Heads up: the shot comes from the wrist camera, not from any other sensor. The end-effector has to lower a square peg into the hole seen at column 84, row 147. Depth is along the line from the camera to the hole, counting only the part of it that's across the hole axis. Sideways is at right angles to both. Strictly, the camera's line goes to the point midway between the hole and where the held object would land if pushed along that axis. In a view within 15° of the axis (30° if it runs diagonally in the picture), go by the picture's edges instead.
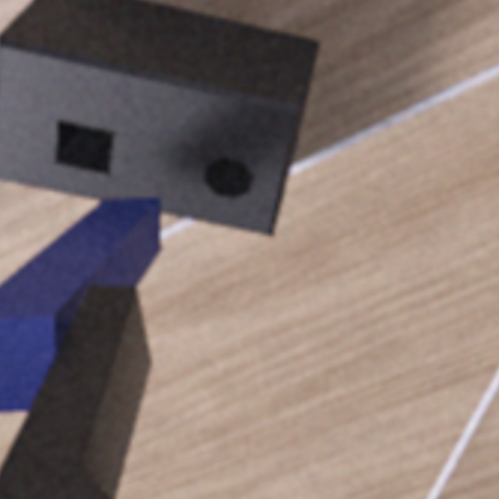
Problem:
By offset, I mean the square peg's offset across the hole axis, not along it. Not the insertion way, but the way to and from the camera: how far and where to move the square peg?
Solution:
4.4 mm closer to the camera

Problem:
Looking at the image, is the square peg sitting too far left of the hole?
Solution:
No

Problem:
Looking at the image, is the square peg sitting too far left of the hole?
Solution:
No

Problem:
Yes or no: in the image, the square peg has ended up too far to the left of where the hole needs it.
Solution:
No

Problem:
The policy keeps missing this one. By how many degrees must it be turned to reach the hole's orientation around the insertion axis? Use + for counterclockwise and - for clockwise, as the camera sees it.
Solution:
-14.1°

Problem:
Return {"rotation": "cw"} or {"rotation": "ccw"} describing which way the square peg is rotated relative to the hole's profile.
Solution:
{"rotation": "ccw"}

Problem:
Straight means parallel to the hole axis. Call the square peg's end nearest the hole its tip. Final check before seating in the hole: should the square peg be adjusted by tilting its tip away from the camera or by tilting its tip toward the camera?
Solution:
It should be adjusted by tilting its tip 27.4° toward the camera.

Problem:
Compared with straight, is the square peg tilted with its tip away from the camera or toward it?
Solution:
It's tilted with its tip away from the camera.

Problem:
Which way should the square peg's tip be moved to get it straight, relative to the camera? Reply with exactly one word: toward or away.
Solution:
toward
